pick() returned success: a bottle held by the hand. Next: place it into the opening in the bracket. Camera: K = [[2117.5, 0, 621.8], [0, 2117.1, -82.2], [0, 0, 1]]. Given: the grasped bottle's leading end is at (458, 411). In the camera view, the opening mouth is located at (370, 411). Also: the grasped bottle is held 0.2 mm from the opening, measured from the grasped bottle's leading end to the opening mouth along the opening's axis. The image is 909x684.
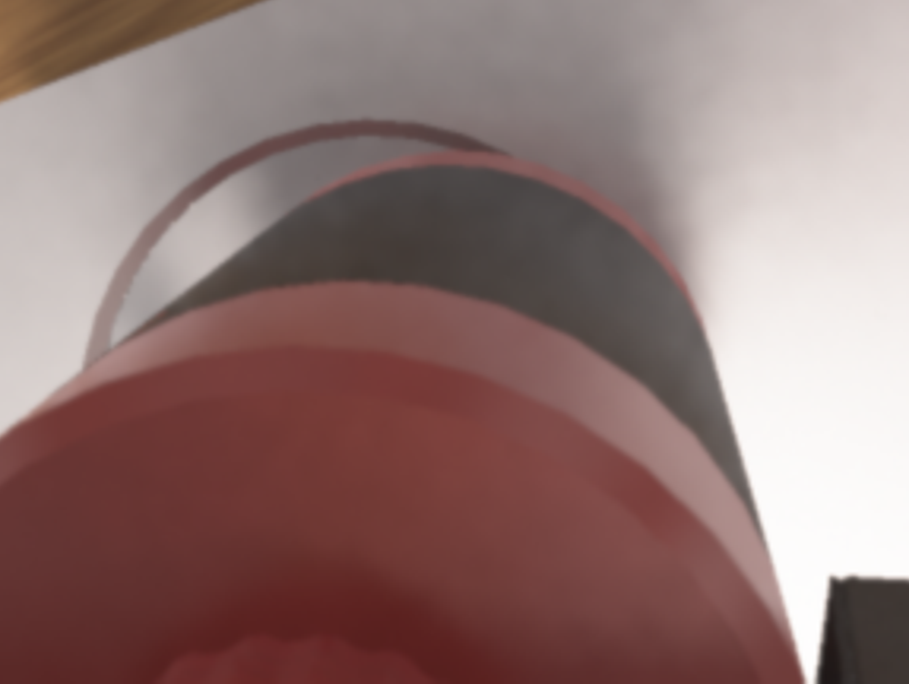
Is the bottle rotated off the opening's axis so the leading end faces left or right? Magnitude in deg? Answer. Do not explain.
0°
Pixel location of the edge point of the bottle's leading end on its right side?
(701, 410)
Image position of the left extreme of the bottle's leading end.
(214, 411)
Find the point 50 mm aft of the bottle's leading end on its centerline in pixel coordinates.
(420, 527)
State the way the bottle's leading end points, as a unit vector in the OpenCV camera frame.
[-0.01, 0.03, 1.00]
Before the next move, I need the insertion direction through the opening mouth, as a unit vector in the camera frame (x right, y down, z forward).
[-0.01, 0.03, 1.00]
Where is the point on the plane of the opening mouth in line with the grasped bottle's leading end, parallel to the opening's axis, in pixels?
(458, 410)
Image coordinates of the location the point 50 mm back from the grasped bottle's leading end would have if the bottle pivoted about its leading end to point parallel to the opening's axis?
(420, 527)
